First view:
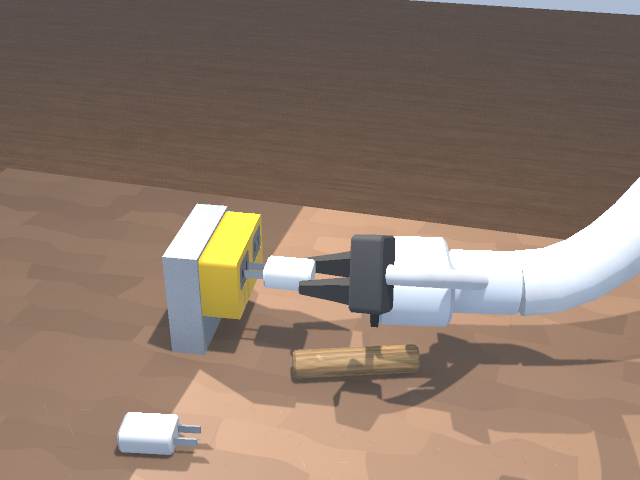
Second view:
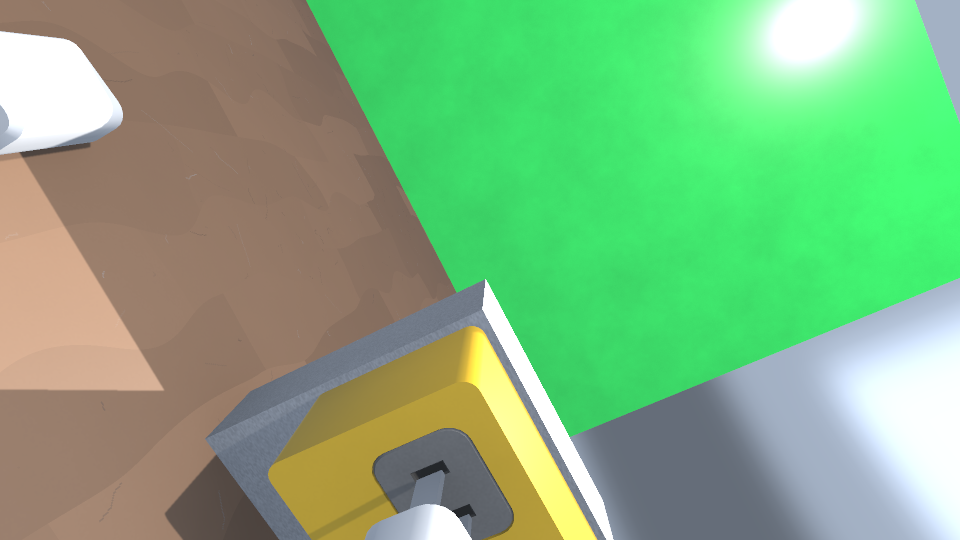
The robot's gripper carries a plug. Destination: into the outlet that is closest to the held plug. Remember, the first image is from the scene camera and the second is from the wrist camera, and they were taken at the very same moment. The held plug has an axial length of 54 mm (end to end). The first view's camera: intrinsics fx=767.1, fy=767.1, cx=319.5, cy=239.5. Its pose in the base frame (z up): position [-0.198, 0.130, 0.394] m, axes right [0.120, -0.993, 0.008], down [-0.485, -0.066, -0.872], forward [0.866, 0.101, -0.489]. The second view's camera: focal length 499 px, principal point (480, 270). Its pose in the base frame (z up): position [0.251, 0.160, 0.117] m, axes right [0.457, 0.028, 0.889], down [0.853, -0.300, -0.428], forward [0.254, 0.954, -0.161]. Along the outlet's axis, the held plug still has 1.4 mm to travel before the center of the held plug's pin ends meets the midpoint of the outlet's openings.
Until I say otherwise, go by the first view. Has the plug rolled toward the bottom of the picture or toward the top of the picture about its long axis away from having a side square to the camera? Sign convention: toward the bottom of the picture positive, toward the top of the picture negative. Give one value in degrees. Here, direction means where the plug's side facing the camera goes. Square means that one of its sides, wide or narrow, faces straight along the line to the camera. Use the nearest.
32

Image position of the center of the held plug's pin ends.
(246, 269)

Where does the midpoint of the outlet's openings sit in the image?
(244, 270)

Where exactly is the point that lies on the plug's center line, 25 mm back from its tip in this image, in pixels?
(276, 272)

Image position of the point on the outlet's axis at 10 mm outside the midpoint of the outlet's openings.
(256, 271)

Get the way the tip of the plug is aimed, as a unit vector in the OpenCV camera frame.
[-0.99, -0.08, 0.13]

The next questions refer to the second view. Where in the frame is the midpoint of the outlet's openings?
(443, 494)

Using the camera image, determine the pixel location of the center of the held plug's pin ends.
(444, 498)

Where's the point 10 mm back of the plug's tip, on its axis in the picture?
(439, 533)

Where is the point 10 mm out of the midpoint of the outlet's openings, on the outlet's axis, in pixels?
(438, 529)

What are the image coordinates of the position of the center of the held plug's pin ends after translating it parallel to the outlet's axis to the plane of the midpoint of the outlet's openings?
(445, 494)

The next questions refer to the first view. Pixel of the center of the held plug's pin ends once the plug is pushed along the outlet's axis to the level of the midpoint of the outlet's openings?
(244, 269)
